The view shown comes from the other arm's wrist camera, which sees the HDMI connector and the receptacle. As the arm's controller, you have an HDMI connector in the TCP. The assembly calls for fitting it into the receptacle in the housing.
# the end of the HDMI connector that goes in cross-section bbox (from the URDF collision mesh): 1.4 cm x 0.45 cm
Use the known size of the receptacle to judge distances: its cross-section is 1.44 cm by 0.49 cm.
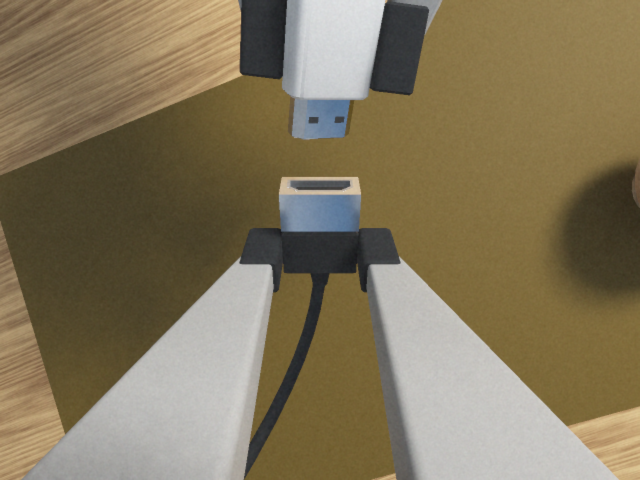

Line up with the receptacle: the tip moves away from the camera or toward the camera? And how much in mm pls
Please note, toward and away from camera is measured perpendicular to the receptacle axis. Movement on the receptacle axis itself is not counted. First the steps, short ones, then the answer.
Tip at (320, 135), receptacle at (320, 185)
Gap along the axis ≈ 11.5 mm
Pushed straight in, it lands at (320, 181)
Its miss has a component of 3.7 px away from the camera
Scale that way ≈ 1.89 px/mm
Offset = 3.7 / 1.89 = 2.0 mm
So: 2.0 mm toward
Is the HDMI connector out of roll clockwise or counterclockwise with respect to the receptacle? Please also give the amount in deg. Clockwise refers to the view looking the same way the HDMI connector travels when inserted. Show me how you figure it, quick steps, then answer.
Across its tip, its midline runs from (291, 136) to (347, 134)
Matched to the receptacle, that would run from (289, 131) to (351, 138)
So it's rolled about 23° counterclockwise
So: 23° counterclockwise
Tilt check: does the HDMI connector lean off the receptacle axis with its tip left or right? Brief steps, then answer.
Tip at (320, 135)
20 mm back along its center line: (332, 37)
If it were straight, that would be at (320, 36)
The difference has a component of 11.9 px right
At about 5.07 px/mm, that's 11.9 / 5.07 = 2.3 mm
Its back end leans asin(2.3 / 20) = 7° that way, so its tip points left
So: left
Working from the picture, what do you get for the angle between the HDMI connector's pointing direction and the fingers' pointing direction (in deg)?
9
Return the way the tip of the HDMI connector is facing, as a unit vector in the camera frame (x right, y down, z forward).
[-0.12, 0.82, 0.56]
